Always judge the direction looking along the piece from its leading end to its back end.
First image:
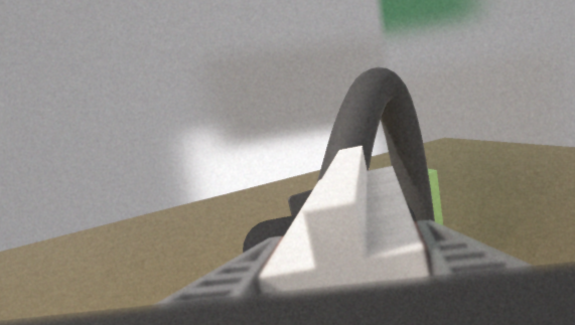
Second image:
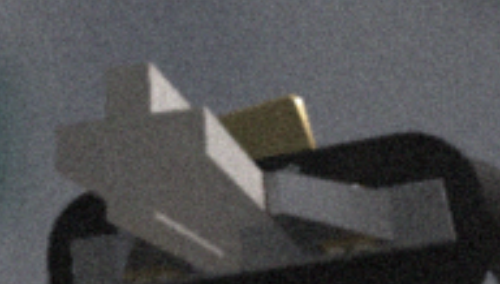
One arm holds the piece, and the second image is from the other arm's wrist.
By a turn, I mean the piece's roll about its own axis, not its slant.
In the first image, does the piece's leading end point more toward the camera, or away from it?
Away
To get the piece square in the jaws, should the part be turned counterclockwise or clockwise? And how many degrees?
4 degrees counterclockwise
